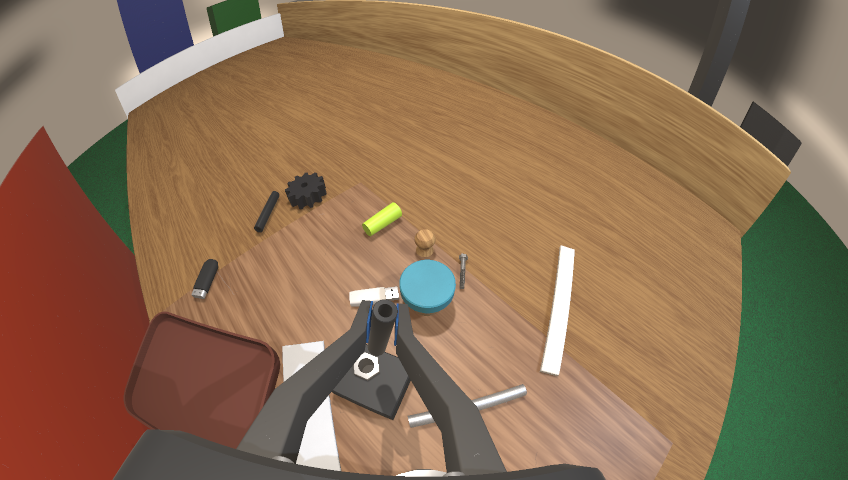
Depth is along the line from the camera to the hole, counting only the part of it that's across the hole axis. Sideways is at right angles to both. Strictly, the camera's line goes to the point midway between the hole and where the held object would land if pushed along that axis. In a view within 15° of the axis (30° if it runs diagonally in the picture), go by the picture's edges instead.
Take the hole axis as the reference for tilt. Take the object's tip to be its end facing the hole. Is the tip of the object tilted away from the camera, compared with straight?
Yes

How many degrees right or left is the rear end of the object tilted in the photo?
8.5° right.

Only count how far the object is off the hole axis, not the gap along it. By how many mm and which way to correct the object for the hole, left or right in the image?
12.4 mm left
